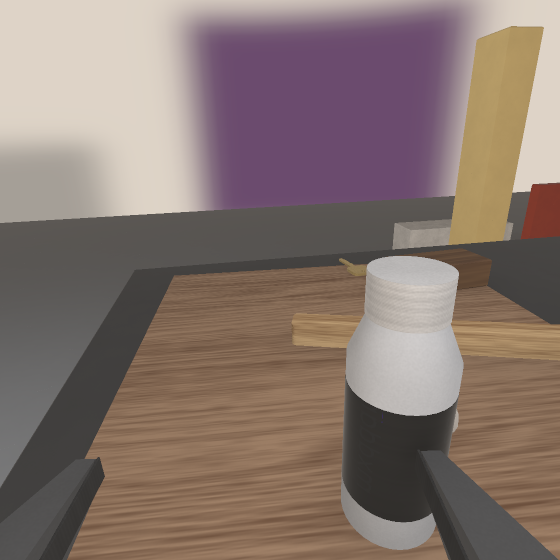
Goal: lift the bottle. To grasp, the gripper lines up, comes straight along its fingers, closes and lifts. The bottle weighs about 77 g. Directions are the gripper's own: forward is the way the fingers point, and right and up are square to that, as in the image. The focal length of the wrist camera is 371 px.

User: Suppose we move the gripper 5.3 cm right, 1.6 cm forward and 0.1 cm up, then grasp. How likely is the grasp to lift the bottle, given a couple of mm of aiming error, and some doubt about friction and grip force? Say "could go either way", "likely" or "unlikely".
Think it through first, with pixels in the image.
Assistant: Open fingertips: [264, 424] and [546, 417]
Their height above the table: 4.8 cm
Way in: clear.
The fingers overlap it by 1.4 cm from their tips.
Width at the pads: 3.6 cm
Once gripped, the pads press on it about 15° from head-on.
Weight: about 77 g
Center of mass: [396, 412]
The pads can hold that.
Answer: likely

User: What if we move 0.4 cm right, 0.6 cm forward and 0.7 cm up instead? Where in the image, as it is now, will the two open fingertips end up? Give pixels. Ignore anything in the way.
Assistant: [116, 435] and [422, 427]

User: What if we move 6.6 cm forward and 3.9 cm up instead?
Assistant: [150, 281] and [374, 275]
